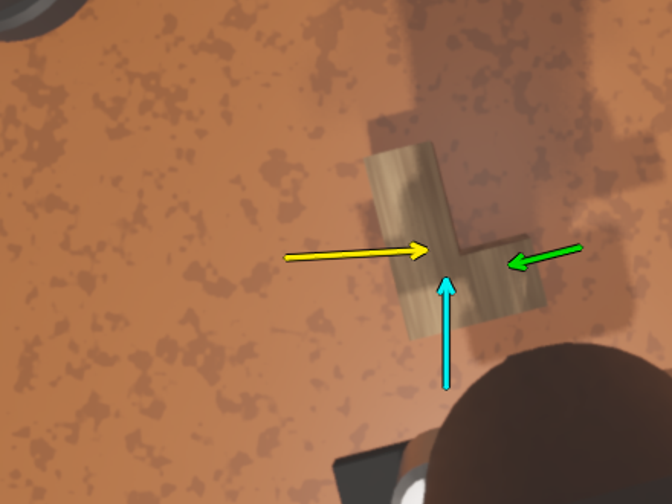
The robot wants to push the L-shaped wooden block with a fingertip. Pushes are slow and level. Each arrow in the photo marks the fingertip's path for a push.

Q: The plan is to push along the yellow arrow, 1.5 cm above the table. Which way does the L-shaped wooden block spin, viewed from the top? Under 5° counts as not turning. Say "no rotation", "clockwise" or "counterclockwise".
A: no rotation
